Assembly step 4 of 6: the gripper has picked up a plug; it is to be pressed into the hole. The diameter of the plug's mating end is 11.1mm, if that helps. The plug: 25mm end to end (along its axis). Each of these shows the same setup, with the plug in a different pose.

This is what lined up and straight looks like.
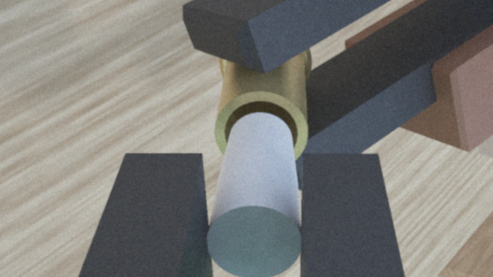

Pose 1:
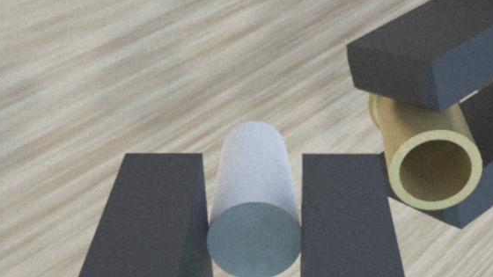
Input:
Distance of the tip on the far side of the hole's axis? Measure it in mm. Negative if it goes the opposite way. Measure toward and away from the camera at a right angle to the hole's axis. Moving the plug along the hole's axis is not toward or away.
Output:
-6.8
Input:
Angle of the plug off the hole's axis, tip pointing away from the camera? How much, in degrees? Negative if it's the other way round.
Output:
0.7
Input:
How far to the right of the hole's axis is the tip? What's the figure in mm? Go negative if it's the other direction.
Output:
-28.1

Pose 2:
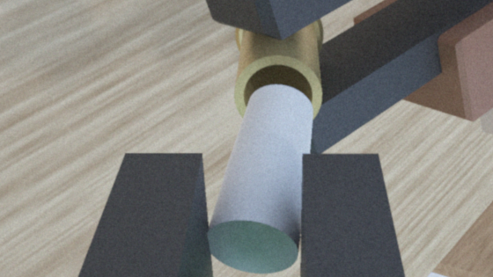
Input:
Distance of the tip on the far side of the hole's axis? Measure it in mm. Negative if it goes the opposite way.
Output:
-3.9
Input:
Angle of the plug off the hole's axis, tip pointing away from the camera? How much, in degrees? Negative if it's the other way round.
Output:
-16.3
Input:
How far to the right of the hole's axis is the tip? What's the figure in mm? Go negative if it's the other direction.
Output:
0.4

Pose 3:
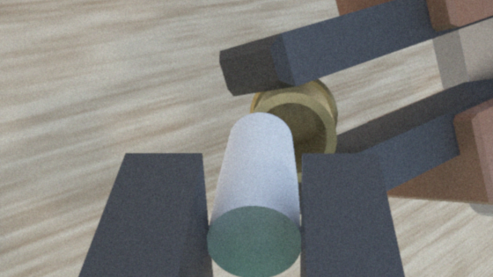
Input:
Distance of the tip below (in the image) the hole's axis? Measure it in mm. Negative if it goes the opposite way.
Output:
-0.3
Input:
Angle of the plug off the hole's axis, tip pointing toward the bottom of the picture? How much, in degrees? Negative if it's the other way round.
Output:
-20.8
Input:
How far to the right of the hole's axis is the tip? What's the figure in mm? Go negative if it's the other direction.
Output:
-4.6

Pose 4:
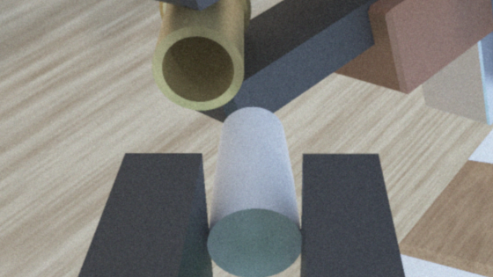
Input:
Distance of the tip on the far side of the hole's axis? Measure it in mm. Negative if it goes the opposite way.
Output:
4.9
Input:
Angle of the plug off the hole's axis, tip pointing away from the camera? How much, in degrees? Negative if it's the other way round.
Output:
-1.8
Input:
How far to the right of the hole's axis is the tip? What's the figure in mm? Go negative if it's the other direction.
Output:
8.9

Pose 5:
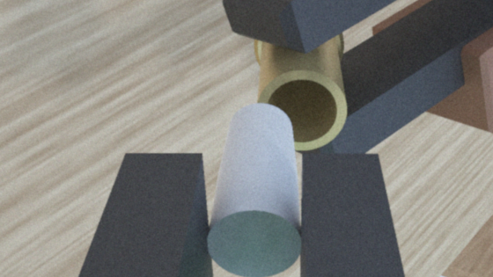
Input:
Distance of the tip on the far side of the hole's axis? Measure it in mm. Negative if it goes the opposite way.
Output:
-0.4
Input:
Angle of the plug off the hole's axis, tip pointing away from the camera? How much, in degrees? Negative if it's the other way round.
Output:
-4.9
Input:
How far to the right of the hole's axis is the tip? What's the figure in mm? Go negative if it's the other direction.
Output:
-6.4
